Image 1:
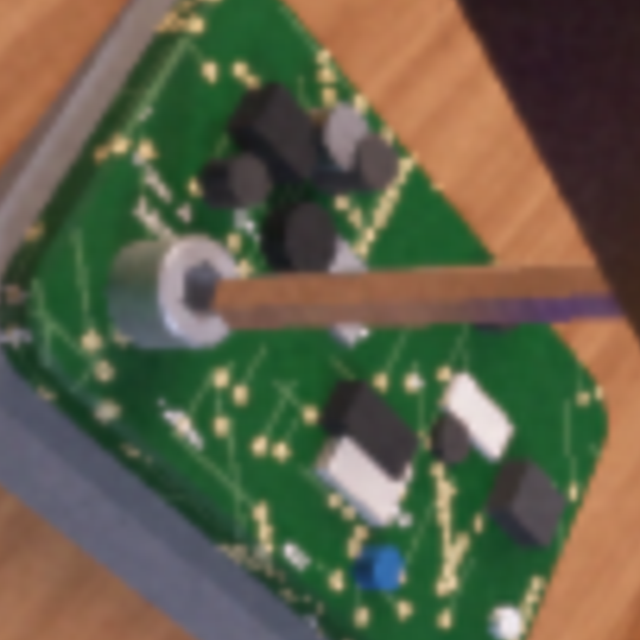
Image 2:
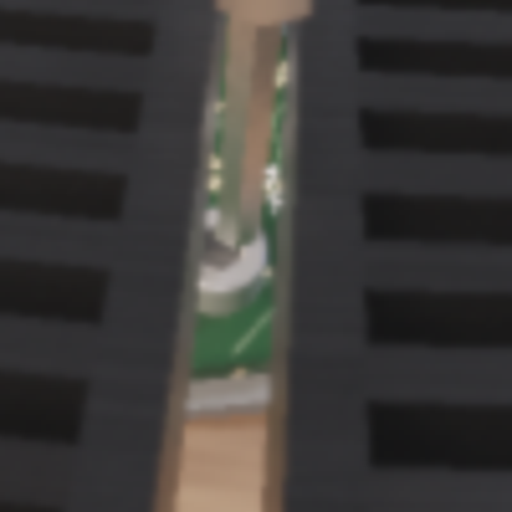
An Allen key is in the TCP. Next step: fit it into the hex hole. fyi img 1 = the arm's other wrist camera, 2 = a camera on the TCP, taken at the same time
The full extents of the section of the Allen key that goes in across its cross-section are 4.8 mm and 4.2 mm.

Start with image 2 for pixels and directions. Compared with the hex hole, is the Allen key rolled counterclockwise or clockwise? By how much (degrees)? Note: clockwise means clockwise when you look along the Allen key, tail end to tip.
Hard to tell from this view: probably between 17.0° clockwise and 11.0° counterclockwise. A closer look or another angle would help.

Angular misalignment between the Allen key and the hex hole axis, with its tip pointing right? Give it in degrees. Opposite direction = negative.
-0.5

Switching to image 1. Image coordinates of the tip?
(231, 302)

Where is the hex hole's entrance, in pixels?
(204, 291)

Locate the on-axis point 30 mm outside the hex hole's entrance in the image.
(477, 274)

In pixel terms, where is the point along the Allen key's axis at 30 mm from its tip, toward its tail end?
(514, 293)

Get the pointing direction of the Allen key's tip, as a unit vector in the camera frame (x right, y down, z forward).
[-0.87, 0.00, 0.50]

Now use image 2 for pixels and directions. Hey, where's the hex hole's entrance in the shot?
(219, 247)

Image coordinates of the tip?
(237, 230)

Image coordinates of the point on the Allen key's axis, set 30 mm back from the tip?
(251, 72)

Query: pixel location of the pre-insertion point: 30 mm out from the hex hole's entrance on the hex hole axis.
(227, 102)

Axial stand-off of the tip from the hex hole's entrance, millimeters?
4.4 mm

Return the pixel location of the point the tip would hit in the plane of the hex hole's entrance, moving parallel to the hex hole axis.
(236, 248)

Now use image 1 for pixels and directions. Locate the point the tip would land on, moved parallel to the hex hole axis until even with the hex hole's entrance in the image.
(194, 304)

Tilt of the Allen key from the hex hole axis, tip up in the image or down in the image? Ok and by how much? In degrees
Up, 1.0°
